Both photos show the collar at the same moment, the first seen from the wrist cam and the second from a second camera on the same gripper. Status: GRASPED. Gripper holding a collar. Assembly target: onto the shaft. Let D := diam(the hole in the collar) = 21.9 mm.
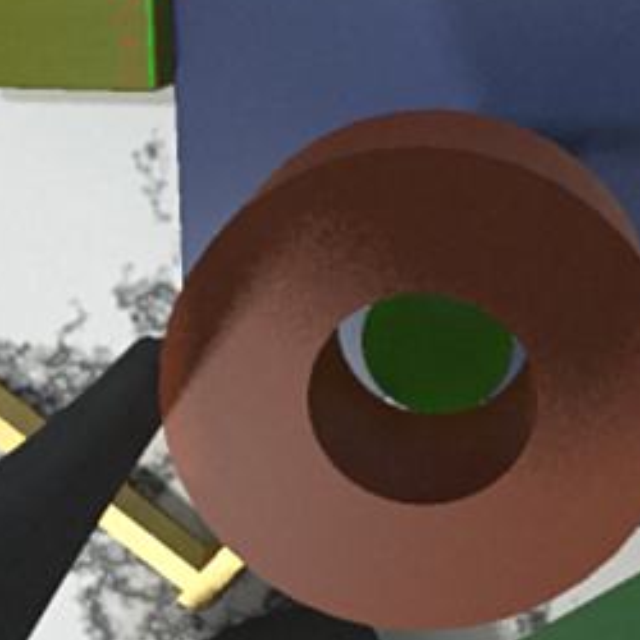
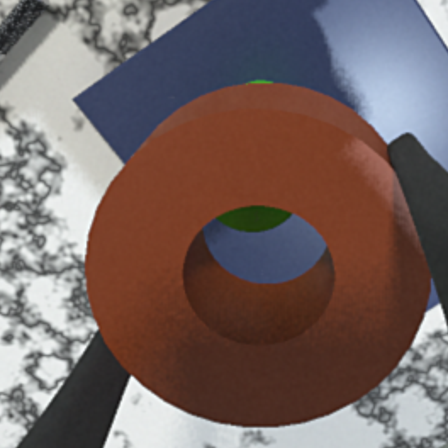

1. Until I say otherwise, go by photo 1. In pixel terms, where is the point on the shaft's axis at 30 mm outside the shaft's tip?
(408, 469)
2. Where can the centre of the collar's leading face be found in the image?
(435, 325)
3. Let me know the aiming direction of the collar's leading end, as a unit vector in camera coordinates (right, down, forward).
[-0.01, -0.21, 0.98]
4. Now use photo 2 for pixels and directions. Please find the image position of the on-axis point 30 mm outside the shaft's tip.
(242, 262)
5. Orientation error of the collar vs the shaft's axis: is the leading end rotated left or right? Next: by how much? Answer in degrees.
right, 2.2°
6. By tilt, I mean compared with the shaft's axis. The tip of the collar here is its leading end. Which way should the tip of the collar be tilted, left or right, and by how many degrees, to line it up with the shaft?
Left, 2.2 degrees
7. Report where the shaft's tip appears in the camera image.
(252, 184)
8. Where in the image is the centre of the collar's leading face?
(266, 225)
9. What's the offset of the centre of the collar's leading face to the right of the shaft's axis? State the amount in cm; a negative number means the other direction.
0.3
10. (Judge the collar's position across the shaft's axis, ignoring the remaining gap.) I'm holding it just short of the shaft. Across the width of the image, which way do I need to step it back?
To the left.
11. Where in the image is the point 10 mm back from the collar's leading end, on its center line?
(262, 251)
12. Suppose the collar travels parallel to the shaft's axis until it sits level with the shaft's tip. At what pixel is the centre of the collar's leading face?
(267, 208)
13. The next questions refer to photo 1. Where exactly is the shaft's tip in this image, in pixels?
(437, 343)
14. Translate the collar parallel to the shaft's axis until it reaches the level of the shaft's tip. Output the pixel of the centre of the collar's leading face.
(440, 302)
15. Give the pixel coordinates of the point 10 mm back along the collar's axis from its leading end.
(428, 363)
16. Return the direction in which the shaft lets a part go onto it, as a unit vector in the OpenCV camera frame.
[0.02, -0.18, 0.98]
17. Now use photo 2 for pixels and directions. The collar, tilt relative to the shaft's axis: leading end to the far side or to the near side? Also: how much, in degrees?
far side, 0.3°
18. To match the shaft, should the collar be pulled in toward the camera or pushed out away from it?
Pulled in
